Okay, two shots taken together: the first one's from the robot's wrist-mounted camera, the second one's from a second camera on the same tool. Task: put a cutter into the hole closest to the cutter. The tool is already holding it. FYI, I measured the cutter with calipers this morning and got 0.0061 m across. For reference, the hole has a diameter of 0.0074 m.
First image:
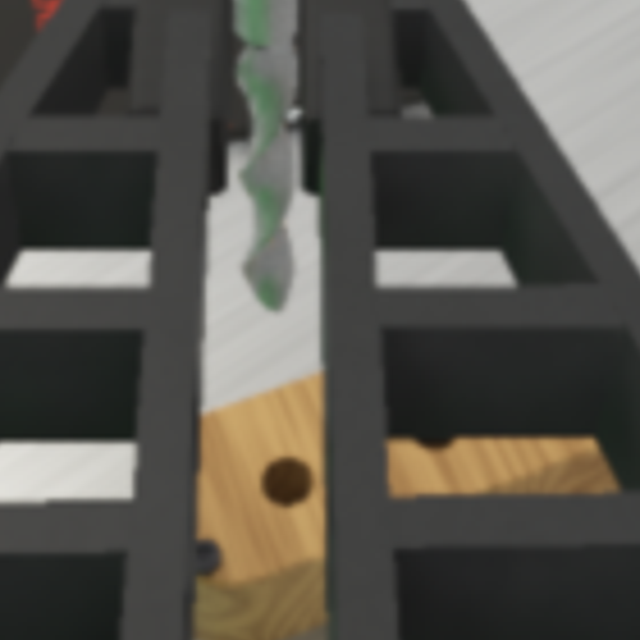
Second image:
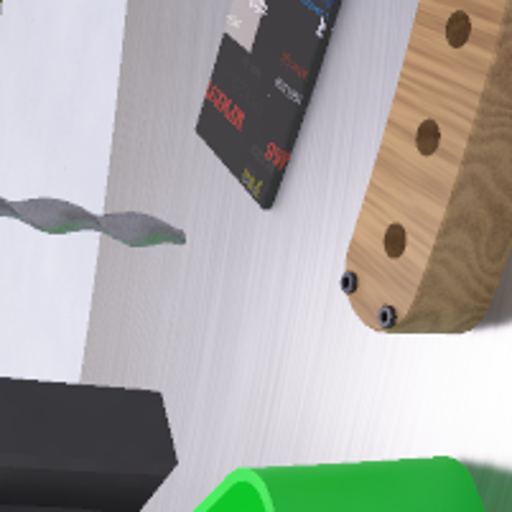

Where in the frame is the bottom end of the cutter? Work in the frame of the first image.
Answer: (267, 294)

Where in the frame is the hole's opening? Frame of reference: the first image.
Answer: (287, 481)

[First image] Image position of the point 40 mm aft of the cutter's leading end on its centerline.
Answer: (266, 39)

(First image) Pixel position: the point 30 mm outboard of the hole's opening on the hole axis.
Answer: (282, 367)

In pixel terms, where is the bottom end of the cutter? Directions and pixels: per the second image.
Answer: (179, 237)

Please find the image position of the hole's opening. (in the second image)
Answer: (395, 240)

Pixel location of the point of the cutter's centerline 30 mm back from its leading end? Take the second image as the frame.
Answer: (17, 210)

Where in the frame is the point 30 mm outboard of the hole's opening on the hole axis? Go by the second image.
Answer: (274, 230)

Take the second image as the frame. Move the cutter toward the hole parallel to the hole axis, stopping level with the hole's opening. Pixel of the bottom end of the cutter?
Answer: (396, 254)

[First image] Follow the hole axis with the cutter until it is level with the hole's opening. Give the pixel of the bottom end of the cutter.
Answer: (277, 498)

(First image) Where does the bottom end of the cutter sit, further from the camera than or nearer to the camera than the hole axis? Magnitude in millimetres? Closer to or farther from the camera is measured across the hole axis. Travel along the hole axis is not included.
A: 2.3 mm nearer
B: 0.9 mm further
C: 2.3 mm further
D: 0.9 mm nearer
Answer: A

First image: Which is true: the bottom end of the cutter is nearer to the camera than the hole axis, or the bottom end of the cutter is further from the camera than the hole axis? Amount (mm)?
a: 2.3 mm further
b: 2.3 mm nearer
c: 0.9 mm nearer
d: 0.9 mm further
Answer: b

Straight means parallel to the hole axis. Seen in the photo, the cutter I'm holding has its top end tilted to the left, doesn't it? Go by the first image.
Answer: No

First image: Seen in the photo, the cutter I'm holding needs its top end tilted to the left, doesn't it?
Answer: Yes

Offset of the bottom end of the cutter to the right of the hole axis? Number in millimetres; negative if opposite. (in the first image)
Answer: -1.5

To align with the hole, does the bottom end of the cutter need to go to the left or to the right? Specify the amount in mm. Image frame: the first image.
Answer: Right, 1.5 mm

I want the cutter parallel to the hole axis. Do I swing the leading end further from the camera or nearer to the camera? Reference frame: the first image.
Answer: Further

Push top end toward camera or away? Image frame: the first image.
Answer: toward
